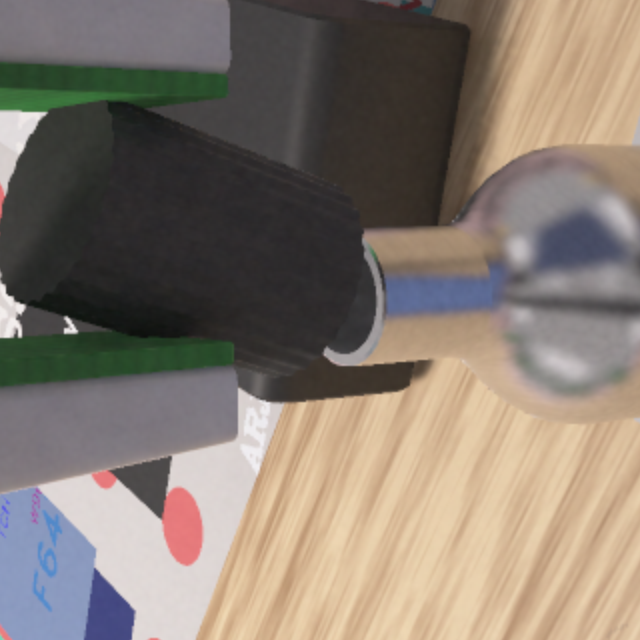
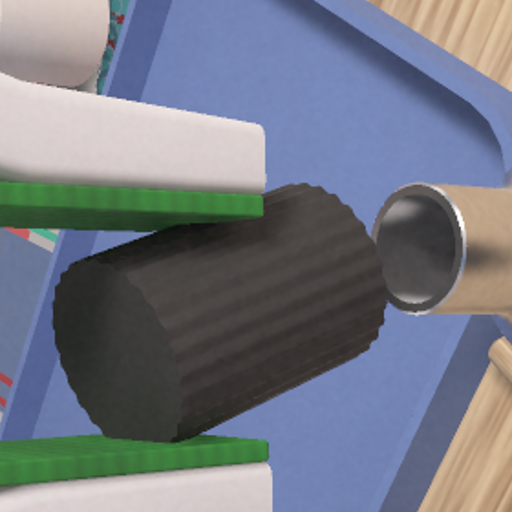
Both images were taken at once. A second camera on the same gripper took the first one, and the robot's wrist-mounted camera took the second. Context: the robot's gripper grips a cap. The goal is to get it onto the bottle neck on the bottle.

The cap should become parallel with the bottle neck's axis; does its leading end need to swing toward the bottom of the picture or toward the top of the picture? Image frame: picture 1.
Up
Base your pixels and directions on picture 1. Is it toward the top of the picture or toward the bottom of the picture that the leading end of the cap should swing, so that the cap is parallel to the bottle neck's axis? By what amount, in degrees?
Up, 17.7°
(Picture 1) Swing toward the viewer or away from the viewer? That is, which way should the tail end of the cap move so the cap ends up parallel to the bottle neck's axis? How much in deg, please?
Away, 1.5°
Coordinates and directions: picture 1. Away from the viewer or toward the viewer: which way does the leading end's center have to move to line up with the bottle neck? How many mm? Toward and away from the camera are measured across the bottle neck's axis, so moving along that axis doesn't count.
Away, 5.8 mm
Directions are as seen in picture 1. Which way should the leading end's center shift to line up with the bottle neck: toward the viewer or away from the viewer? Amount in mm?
Away, 5.8 mm
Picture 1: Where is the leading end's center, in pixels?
(296, 278)
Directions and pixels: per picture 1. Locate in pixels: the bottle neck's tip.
(341, 297)
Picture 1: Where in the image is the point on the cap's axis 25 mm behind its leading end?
(91, 207)
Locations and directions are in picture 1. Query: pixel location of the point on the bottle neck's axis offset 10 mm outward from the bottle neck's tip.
(266, 302)
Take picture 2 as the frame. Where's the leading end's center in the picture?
(317, 273)
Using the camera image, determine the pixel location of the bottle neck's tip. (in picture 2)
(414, 248)
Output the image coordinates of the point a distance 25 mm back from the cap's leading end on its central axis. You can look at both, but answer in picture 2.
(147, 345)
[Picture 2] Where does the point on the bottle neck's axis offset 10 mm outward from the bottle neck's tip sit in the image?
(352, 246)
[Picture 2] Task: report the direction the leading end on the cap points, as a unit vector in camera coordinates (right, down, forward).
[0.72, -0.33, 0.61]
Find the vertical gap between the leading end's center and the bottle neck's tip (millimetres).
10.0 mm
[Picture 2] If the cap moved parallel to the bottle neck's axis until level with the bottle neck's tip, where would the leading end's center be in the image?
(379, 273)
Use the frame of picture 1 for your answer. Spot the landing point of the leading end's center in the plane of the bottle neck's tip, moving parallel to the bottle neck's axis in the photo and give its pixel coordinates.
(372, 274)
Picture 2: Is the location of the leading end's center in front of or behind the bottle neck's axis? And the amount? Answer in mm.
Behind, 5.4 mm
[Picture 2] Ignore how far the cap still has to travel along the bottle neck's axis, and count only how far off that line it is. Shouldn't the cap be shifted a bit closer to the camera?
Yes
